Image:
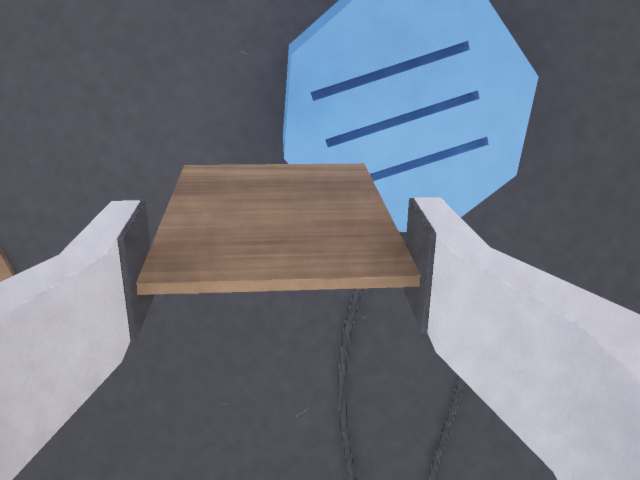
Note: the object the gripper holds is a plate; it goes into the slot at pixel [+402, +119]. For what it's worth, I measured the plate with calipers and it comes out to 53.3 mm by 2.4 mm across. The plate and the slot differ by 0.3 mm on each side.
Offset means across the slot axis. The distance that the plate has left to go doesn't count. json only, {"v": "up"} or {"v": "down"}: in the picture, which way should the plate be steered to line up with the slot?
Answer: {"v": "up"}
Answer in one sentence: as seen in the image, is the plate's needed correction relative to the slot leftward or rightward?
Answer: Its needed correction is rightward.
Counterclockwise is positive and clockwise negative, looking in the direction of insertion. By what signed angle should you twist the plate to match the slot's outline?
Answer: +18°
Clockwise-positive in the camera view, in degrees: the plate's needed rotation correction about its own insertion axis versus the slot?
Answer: -18°
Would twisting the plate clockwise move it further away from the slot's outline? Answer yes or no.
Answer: Yes
